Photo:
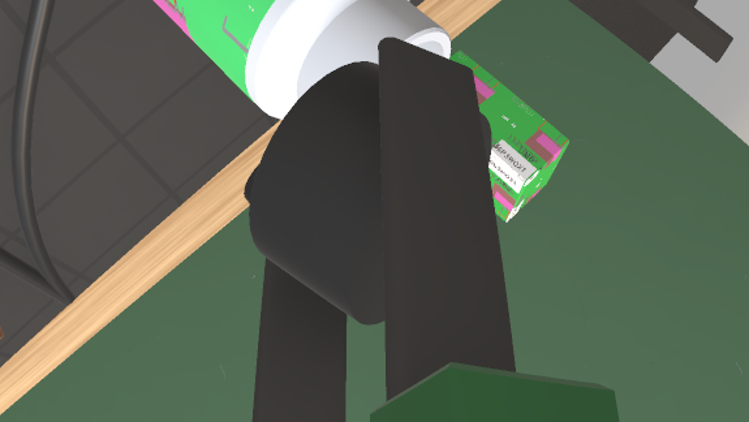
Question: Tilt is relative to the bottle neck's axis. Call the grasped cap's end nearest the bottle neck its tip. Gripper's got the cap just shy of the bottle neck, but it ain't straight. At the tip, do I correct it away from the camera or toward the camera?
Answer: Toward
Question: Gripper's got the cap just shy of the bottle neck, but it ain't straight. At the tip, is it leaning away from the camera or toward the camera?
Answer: Away
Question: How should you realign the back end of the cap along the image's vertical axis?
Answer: Tilt it down
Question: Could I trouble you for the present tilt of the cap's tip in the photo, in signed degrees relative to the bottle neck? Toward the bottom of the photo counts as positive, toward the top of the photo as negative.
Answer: +13°
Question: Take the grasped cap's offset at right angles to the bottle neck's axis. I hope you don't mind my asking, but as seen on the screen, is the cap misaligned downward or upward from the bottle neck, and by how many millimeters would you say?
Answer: Downward, 18.6 mm
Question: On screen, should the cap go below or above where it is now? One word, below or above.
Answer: above
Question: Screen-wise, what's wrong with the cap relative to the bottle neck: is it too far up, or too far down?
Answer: It's too far down on the screen.
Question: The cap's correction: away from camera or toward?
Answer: Away from the camera.
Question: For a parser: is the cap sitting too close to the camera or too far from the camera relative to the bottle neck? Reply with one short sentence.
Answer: It is too close to the camera.
